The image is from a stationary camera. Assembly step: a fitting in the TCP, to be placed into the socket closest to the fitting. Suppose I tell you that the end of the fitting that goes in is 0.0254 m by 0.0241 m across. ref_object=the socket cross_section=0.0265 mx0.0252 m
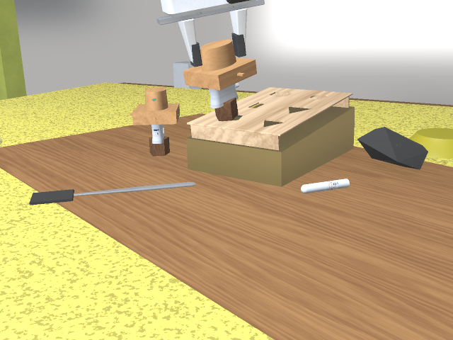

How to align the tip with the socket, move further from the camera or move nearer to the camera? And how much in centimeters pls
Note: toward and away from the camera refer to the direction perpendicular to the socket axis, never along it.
Unclear from this view: probably between 0.50 cm nearer and 1.30 cm further. I'd look again from closer, or from another side.
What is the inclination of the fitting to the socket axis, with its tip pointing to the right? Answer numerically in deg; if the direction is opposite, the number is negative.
+3
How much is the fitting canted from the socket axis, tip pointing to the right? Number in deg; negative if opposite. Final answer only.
+3
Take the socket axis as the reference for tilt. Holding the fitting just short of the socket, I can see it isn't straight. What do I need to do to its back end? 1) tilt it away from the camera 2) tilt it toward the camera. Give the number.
1
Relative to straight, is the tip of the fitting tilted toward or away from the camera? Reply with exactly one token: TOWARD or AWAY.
AWAY
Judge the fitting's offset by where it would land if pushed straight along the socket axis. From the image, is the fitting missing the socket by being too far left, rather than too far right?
Yes
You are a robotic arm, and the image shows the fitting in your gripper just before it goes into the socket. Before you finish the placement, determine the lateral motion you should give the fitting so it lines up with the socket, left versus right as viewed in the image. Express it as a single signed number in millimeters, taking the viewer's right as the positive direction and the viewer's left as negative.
+3.7 mm
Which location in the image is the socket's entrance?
[230, 117]
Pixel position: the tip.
[226, 117]
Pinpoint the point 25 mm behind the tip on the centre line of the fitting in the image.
[223, 95]
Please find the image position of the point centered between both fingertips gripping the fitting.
[218, 60]
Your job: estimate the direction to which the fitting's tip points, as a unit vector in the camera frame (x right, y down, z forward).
[0.13, 0.89, 0.43]
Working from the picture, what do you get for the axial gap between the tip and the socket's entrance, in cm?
0.23
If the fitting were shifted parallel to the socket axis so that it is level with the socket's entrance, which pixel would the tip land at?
[226, 119]
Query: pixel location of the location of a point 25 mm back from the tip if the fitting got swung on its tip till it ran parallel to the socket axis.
[224, 95]
